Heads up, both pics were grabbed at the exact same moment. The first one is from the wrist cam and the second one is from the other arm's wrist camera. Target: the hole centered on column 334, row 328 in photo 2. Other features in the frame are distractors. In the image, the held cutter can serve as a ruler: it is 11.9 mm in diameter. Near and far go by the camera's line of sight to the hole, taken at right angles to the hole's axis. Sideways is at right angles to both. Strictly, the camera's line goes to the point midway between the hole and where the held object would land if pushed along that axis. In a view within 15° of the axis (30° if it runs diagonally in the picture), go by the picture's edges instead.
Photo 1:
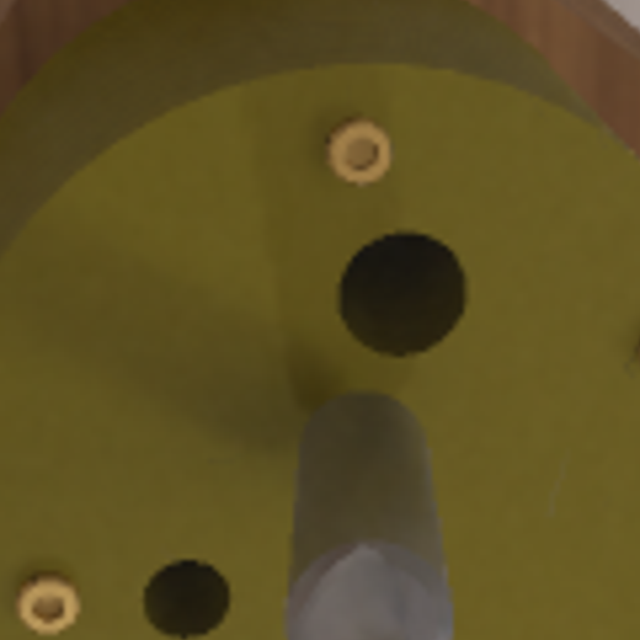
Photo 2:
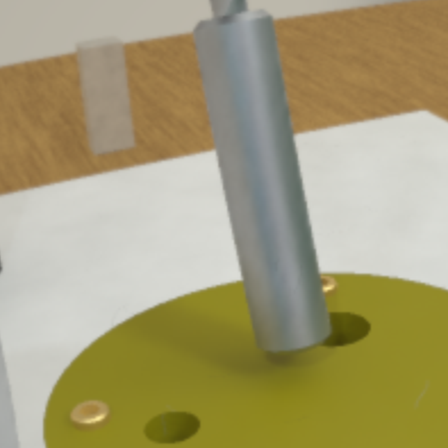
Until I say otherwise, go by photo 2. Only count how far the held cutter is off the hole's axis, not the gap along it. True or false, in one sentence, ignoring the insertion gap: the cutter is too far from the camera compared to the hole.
False, it is not too far from the camera.

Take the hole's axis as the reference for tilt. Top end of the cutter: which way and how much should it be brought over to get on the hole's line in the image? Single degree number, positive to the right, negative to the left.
6.4°

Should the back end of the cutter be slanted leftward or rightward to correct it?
It should be slanted rightward.

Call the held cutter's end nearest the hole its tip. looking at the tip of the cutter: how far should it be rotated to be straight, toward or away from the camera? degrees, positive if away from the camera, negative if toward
+11.3°

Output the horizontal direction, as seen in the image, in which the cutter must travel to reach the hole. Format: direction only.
right

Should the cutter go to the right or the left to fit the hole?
It should go to the right.

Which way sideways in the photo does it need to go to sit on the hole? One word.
right
